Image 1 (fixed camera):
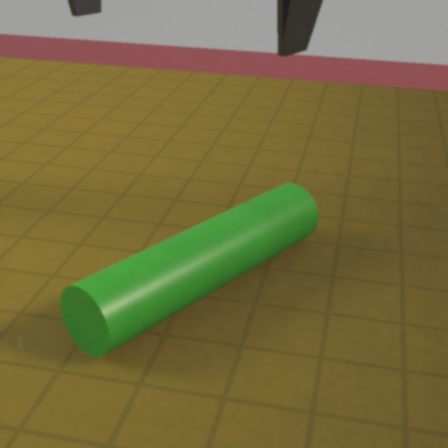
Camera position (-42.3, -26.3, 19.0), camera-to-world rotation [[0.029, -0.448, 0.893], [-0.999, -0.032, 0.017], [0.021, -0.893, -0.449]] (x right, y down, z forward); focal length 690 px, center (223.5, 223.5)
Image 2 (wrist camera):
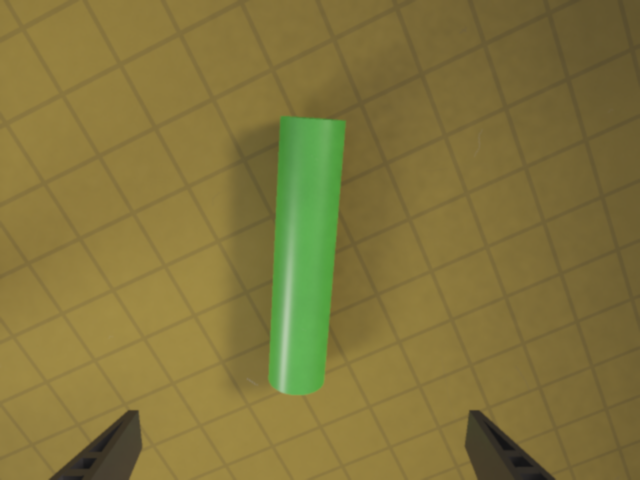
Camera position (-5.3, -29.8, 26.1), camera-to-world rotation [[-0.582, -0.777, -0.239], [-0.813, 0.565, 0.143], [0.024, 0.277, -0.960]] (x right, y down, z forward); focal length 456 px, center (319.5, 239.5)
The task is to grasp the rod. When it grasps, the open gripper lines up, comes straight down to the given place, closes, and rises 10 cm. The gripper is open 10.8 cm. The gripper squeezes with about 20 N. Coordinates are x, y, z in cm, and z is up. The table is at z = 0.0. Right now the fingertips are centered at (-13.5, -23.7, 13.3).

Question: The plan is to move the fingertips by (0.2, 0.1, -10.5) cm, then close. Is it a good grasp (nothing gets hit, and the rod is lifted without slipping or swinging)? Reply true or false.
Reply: false

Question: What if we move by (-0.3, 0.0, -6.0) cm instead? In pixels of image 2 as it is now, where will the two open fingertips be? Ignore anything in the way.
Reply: (192, 344) and (427, 345)

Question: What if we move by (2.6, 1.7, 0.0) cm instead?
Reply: (43, 400) and (380, 400)

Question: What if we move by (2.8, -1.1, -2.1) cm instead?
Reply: (131, 319) and (433, 321)

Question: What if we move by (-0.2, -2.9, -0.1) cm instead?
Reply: (214, 384) and (545, 385)

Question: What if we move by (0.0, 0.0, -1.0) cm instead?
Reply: (150, 409) and (457, 409)

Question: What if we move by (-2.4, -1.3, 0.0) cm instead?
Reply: (216, 457) and (533, 456)
